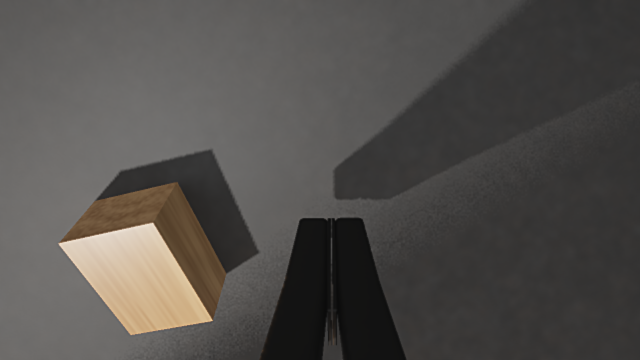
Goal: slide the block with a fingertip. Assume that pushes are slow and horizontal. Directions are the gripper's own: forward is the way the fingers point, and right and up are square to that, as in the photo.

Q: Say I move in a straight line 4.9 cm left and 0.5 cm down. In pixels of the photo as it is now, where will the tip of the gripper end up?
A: [153, 250]

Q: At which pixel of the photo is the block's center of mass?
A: [153, 260]

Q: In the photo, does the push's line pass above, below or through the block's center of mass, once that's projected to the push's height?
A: Above it

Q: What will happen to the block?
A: It slides, and turns counterclockwise by about 25° (seen from above).

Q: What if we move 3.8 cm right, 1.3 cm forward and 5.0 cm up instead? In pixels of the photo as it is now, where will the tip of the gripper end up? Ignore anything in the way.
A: [498, 20]

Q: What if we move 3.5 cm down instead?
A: [332, 322]

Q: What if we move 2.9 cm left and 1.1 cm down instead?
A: [226, 265]

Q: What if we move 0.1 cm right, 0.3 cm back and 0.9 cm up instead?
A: [337, 216]

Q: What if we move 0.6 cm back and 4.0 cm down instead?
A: [331, 349]
